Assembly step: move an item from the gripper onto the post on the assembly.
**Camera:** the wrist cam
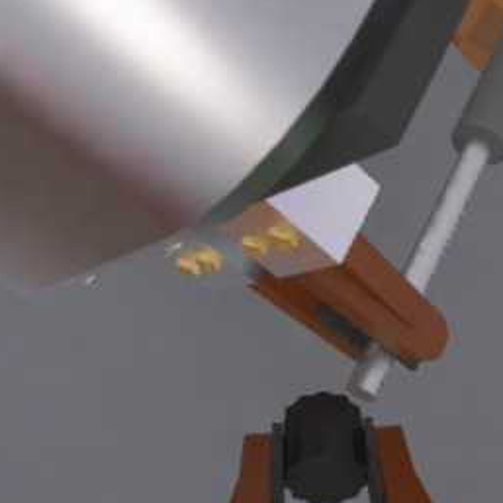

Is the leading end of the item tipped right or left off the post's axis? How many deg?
left, 22 deg

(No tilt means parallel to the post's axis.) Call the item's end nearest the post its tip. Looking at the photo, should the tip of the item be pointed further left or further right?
It should be pointed further right.

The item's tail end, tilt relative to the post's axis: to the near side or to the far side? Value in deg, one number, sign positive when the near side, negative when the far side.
31

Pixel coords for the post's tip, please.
(360, 393)

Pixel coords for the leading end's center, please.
(322, 419)

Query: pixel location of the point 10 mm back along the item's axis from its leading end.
(325, 462)

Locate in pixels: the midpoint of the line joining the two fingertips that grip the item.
(323, 442)

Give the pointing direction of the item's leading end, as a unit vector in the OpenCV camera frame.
[-0.03, -0.68, 0.73]

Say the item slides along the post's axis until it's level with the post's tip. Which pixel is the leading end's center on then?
(339, 384)
